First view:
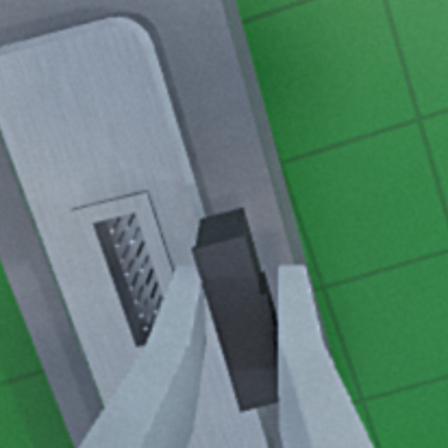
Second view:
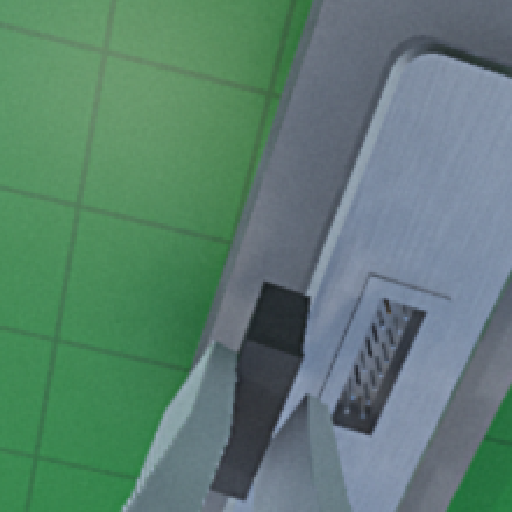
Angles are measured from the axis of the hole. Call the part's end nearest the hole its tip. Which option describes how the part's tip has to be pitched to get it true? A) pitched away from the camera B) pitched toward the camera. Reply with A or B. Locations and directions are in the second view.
A
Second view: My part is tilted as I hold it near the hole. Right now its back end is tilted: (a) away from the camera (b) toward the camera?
a
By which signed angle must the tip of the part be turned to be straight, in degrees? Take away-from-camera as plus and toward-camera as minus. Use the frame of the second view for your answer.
+3°
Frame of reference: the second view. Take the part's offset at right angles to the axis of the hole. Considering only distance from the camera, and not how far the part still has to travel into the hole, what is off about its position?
It is too close to the camera
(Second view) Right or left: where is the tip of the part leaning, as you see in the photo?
right
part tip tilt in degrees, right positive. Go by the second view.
6
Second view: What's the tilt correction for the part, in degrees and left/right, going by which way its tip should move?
6° left
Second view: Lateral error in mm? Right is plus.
-26.4 mm
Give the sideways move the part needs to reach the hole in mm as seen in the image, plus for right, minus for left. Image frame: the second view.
+26.4 mm
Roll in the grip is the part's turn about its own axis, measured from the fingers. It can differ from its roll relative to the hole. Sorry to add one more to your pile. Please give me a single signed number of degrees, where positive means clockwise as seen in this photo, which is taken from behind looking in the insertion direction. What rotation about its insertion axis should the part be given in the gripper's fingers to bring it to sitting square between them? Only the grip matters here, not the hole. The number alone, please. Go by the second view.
15
